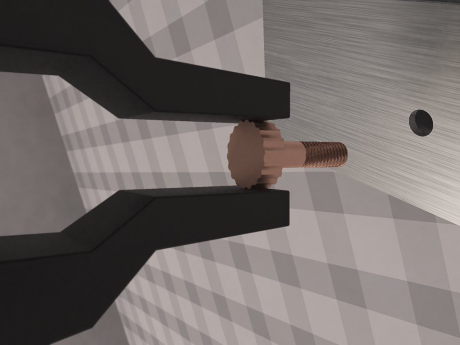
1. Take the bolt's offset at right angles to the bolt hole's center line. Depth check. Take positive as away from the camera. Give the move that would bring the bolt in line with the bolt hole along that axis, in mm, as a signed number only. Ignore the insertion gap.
-7.7
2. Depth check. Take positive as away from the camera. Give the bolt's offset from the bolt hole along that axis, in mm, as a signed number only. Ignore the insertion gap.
+7.7
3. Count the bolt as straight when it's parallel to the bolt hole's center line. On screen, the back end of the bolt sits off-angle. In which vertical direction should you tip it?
Down
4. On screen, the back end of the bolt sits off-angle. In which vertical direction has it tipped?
Up
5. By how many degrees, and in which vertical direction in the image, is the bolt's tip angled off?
16° down
